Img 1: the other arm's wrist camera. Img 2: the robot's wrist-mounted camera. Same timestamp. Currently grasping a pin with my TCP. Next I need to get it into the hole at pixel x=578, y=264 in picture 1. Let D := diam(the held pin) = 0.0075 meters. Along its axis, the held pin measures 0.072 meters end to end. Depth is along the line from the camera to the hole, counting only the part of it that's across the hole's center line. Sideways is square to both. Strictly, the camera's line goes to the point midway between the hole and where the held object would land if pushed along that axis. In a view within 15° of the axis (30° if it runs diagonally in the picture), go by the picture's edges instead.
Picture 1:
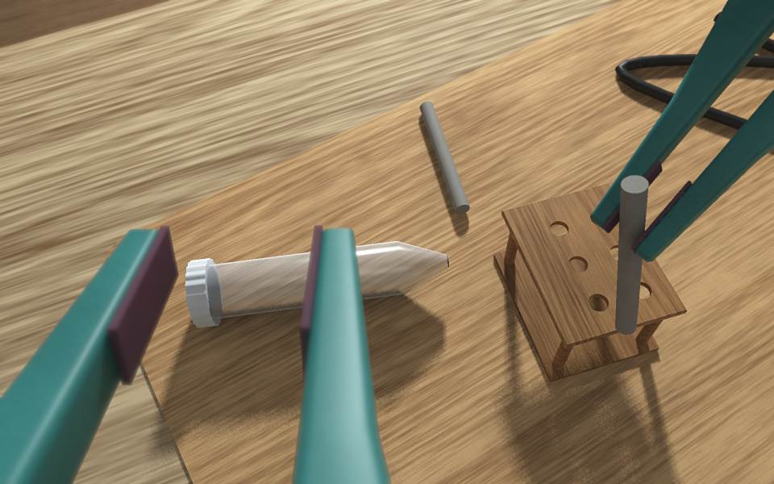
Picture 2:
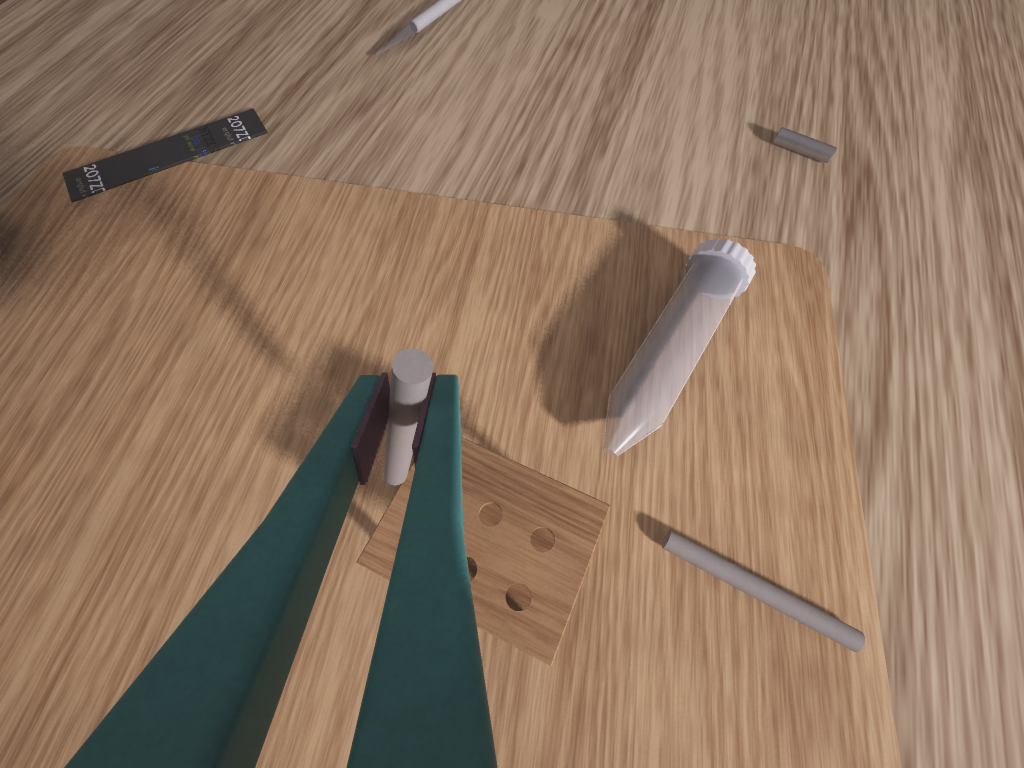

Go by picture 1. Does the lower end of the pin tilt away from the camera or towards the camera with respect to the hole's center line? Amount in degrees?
2° towards
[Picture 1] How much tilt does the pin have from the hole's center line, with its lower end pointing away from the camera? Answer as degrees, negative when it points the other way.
-2
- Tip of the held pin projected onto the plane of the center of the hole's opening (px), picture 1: (621, 333)
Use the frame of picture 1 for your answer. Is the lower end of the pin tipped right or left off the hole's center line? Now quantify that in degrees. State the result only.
14° right
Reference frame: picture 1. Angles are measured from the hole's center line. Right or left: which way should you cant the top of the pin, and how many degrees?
Right, 14 degrees
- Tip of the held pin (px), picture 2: (395, 473)
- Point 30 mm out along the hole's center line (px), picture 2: (487, 494)
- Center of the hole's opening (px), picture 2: (490, 514)
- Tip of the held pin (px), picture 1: (625, 326)
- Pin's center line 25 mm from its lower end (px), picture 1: (628, 284)
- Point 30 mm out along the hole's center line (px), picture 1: (595, 221)
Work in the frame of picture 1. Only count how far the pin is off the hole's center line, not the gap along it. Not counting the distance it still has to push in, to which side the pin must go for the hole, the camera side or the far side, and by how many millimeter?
To the far side, 20 mm.
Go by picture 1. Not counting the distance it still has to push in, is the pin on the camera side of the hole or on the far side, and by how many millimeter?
On the camera side, 20 mm.
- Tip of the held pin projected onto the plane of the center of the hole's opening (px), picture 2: (399, 478)
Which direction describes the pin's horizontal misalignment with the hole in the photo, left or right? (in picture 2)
Left
